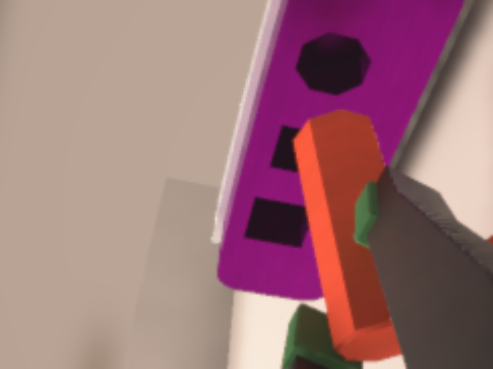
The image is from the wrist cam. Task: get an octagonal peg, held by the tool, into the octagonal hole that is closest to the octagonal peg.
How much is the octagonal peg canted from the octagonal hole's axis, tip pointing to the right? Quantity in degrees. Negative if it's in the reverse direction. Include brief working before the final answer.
Tip at (334, 136)
50 mm back along its center line: (384, 342)
If it were straight, that would be at (340, 321)
The difference has a component of 45.6 px to the right
At about 5.65 px/mm, that's 45.6 / 5.65 = 8.1 mm
Its back end leans asin(8.1 / 50) = 9° that way, so its tip points to the left
=> -9
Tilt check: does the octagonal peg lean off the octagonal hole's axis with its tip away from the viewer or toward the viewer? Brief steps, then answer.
If it were straight, the octagonal peg would be seen about 39° from end-on
It's seen about 50° from end-on
Its back end leans 50 - 39 = 11° away from the viewer, so its tip points toward the viewer
=> Toward
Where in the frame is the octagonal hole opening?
(333, 64)
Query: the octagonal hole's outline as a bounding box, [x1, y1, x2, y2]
[296, 32, 370, 94]
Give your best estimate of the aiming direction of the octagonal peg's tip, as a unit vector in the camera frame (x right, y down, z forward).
[-0.20, -0.82, 0.54]
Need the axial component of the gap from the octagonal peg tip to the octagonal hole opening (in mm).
29.7 mm
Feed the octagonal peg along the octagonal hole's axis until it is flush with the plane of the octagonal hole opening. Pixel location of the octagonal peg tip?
(333, 65)
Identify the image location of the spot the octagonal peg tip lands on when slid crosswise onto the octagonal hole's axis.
(334, 135)
